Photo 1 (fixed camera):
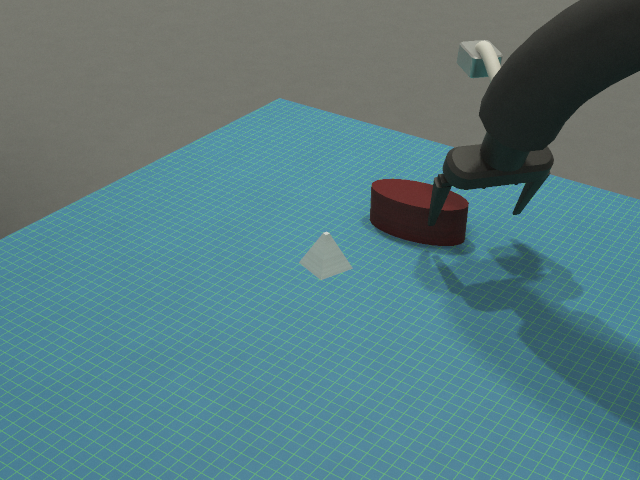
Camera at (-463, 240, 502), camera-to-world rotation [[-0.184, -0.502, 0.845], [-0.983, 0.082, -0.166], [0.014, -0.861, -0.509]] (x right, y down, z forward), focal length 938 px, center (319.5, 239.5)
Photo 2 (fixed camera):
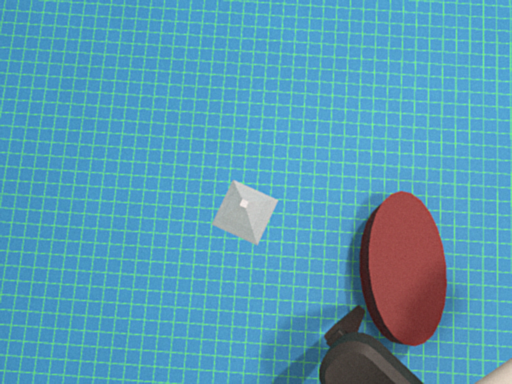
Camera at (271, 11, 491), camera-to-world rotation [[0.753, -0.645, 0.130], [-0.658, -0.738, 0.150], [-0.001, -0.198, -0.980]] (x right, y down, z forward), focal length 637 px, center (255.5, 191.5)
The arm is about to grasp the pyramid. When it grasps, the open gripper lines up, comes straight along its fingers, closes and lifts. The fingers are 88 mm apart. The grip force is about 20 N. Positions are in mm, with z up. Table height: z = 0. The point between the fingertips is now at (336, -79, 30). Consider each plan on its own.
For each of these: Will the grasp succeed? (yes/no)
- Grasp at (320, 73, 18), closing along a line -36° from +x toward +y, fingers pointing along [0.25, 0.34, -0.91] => no
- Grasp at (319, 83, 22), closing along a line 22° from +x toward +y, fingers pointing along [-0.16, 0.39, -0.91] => yes
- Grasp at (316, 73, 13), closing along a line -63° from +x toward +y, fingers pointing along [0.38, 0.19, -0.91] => yes
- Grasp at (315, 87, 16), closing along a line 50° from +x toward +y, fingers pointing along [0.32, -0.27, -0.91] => no
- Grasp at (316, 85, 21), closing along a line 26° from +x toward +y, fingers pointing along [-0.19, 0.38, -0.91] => yes
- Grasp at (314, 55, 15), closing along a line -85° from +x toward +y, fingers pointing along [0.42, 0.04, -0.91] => no
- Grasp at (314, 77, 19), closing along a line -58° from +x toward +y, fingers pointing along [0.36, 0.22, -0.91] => yes
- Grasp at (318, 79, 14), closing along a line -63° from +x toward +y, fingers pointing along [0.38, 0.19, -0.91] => yes
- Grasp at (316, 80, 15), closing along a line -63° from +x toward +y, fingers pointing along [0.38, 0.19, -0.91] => yes
